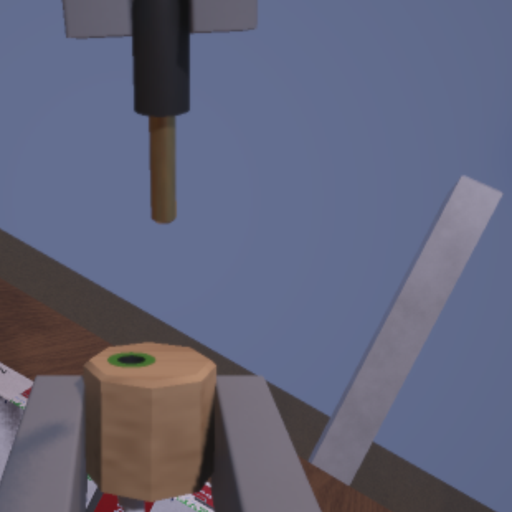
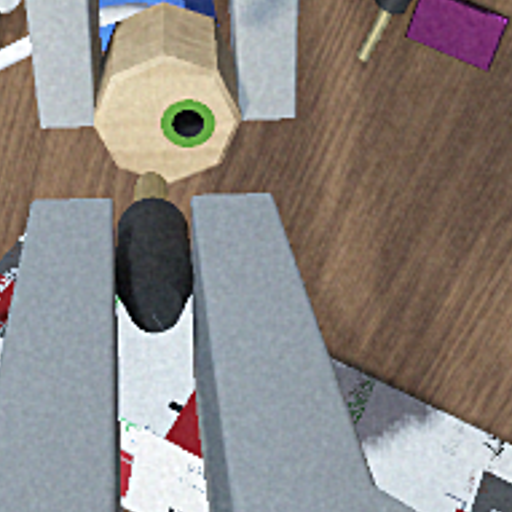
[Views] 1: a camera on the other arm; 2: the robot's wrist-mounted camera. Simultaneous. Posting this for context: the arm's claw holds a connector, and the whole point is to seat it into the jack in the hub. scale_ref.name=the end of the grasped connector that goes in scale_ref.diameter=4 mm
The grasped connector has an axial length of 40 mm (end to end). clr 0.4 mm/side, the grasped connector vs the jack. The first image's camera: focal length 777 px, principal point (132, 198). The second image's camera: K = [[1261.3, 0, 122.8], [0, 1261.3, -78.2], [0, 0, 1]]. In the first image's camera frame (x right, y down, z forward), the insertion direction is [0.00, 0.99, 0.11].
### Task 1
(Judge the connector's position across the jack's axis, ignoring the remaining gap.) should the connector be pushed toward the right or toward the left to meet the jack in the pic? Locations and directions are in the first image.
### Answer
toward the left
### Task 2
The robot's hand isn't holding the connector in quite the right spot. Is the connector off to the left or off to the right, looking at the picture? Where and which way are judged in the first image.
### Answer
It's off to the right.
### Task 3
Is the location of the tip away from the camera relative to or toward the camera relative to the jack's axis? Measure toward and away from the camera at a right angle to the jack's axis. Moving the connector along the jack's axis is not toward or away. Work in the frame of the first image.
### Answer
toward
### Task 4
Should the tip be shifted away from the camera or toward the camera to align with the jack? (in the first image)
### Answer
away
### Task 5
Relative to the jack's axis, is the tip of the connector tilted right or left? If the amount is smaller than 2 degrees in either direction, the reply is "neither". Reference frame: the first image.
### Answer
neither
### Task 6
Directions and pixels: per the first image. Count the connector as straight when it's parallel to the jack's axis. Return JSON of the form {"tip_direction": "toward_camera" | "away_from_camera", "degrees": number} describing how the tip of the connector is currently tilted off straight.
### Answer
{"tip_direction": "away_from_camera", "degrees": 16}
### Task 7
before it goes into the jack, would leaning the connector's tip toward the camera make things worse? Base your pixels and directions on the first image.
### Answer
no
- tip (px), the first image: (163, 220)
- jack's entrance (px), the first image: (131, 359)
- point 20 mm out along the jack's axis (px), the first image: (131, 241)
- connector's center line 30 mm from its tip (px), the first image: (160, 27)
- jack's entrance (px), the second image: (188, 123)
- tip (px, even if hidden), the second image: (151, 185)
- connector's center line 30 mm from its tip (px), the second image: (153, 271)
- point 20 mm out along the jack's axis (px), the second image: (191, 199)
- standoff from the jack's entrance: 2.4 cm
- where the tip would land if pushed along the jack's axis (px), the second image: (152, 93)
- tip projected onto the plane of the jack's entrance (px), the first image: (163, 370)
